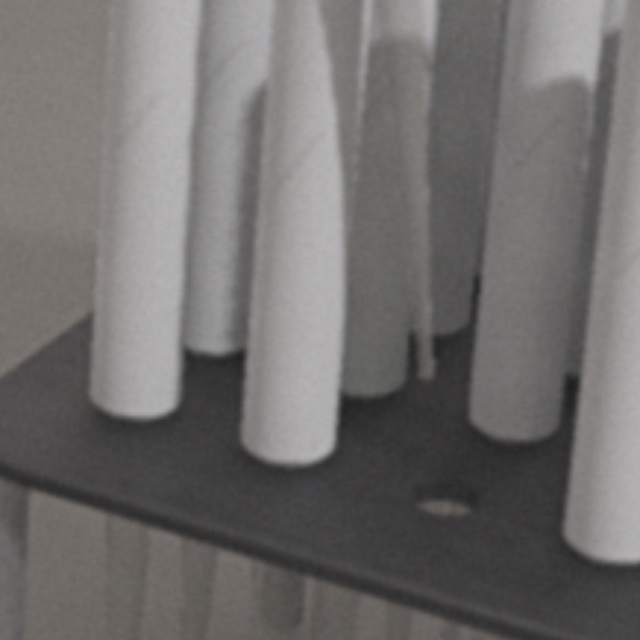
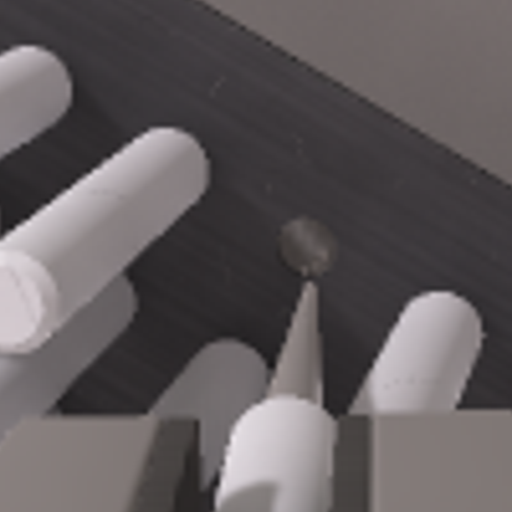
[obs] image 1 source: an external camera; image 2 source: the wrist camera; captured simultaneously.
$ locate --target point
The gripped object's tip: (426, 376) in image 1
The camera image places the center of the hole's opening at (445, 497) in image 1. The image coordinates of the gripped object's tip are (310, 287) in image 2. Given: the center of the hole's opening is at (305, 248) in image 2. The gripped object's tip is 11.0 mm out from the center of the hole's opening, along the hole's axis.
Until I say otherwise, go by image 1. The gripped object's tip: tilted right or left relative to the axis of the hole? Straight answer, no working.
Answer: Right
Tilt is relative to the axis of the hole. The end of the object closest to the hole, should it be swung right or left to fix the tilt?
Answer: It should be swung left.
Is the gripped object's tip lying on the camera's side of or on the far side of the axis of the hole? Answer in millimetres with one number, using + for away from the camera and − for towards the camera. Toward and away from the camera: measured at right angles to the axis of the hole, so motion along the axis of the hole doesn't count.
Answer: 0.5
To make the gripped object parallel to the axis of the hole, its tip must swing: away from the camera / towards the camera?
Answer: Towards
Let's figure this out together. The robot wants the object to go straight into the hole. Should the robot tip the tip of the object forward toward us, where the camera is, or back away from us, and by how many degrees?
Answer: Forward toward us, 3 degrees.
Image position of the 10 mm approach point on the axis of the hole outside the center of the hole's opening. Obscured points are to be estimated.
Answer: (455, 392)
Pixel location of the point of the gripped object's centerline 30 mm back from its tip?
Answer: (402, 49)
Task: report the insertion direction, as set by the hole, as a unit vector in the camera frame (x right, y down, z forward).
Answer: [-0.07, 0.93, 0.35]
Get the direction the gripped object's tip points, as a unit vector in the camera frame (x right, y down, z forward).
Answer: [0.08, 0.92, 0.39]
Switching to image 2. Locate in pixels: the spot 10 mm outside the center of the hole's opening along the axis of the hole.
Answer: (285, 274)
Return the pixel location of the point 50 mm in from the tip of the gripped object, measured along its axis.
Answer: (288, 443)
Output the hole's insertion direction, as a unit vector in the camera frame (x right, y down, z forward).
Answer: [0.14, -0.24, 0.96]
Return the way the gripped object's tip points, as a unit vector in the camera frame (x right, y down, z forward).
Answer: [-0.01, -0.21, 0.98]
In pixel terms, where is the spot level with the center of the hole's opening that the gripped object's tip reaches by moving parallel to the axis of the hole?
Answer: (331, 259)
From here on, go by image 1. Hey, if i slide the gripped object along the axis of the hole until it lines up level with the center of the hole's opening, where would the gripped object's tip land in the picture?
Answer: (415, 491)
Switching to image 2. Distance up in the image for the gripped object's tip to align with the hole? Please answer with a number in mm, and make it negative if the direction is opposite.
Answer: 0.9
